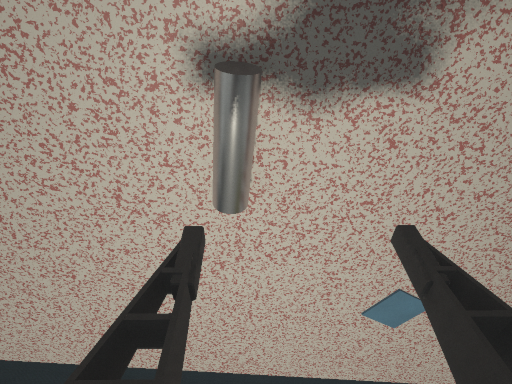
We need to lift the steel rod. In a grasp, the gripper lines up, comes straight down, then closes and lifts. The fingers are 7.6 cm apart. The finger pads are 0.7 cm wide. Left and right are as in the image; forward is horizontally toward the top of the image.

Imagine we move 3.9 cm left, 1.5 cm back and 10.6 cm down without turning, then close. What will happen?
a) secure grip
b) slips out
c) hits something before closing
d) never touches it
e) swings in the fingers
a
